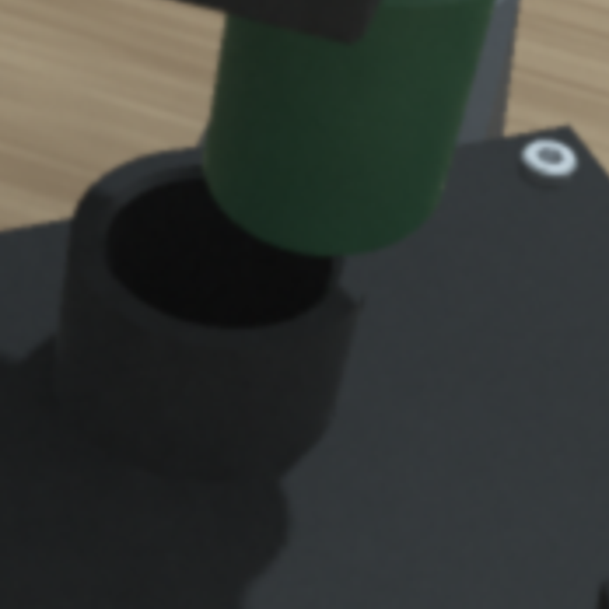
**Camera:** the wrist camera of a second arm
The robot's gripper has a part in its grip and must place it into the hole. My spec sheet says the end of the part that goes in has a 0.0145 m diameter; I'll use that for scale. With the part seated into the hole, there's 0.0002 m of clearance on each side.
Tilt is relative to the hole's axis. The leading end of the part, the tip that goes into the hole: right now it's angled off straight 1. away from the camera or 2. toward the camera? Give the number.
1

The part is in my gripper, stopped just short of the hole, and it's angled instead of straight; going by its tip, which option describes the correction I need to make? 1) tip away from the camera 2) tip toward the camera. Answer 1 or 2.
2

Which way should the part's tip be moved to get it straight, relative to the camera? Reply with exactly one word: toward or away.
toward

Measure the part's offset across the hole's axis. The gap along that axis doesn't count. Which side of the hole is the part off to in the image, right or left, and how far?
Right, 5 mm

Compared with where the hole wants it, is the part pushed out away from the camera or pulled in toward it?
Pulled in
